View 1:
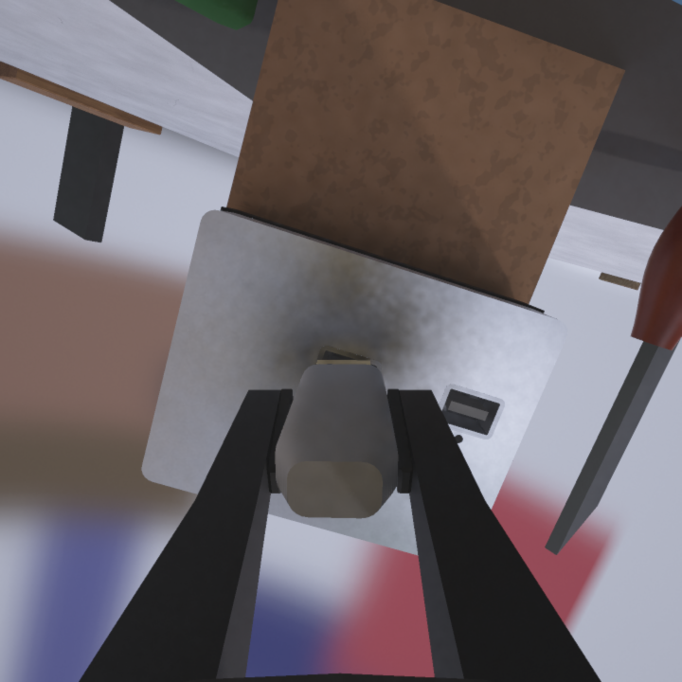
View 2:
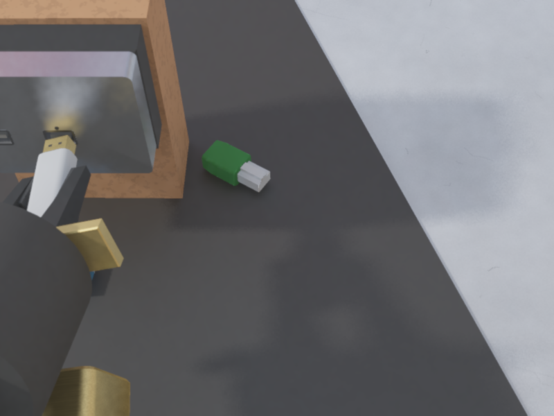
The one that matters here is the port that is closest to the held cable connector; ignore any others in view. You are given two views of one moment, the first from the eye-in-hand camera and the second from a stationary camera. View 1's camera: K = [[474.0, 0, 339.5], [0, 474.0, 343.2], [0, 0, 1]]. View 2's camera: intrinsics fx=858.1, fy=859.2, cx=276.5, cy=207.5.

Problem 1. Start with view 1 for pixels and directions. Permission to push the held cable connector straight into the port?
No. Twist the held cable connector 18° clockwise, as seen from its rear end. Then guide it straight in.
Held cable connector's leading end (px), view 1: (343, 376)
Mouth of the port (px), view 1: (345, 374)
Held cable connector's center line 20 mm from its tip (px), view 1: (341, 408)
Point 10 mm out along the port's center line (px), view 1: (346, 389)
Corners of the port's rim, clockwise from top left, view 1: (325, 350), (377, 365), (365, 399), (314, 383)
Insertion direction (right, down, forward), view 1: [0.00, -0.23, 0.97]
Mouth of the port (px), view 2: (60, 137)
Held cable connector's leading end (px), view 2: (60, 142)
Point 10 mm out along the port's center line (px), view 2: (56, 154)
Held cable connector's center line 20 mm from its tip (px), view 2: (54, 176)
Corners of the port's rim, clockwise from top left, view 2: (44, 131), (71, 131), (75, 143), (49, 143)
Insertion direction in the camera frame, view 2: [0.03, -0.81, 0.59]
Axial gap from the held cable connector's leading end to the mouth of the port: 3 mm
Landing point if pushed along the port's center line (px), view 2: (61, 138)
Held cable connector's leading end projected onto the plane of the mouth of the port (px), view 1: (343, 372)
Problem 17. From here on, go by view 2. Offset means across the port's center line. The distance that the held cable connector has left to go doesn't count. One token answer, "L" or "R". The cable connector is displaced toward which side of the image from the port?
R
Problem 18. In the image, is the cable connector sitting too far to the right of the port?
Yes
